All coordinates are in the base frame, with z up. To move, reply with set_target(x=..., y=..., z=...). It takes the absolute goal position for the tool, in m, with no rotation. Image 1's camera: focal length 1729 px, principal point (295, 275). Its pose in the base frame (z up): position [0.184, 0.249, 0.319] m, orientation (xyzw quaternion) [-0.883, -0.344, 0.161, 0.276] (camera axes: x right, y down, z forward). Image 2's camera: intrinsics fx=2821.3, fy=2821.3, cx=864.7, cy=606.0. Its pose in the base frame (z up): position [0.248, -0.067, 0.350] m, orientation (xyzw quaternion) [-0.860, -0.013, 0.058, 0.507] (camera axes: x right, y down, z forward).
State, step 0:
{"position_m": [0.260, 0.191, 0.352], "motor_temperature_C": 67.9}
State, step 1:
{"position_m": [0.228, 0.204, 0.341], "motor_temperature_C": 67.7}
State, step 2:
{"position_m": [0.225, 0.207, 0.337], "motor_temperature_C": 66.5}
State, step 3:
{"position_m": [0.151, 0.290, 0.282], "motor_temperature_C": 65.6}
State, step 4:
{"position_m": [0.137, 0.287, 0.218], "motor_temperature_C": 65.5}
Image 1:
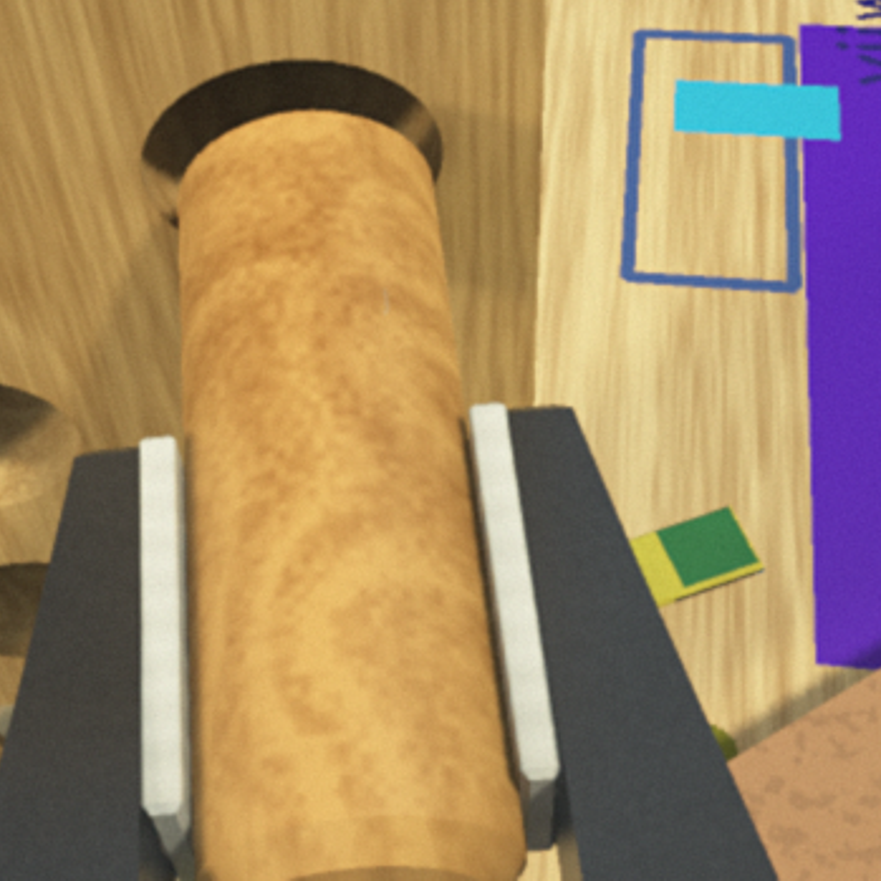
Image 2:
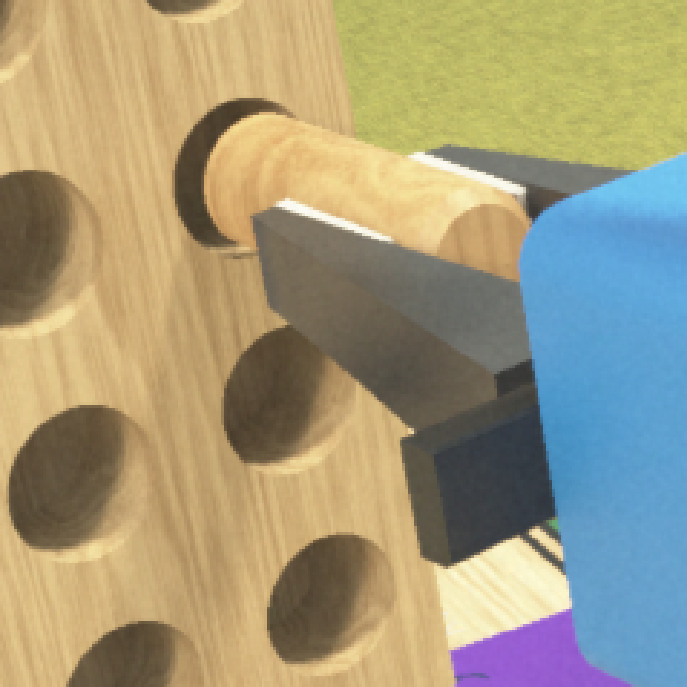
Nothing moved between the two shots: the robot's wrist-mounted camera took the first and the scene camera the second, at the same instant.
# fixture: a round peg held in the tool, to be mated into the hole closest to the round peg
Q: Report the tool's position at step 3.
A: [0.151, 0.290, 0.282]

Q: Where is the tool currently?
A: [0.137, 0.287, 0.218]
